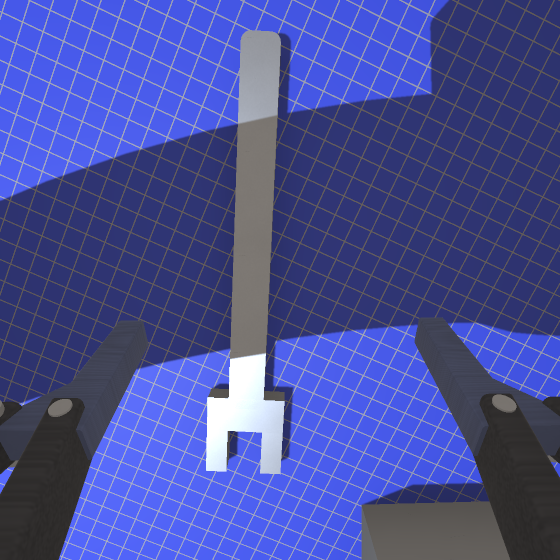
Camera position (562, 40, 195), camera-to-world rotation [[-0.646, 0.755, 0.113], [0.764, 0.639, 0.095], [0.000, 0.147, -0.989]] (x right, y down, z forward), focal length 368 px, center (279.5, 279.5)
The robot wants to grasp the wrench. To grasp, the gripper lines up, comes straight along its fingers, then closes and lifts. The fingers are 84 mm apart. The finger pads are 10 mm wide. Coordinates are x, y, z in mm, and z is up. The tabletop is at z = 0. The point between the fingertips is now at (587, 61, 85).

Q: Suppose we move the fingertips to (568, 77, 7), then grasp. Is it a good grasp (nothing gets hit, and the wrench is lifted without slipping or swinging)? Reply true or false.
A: false
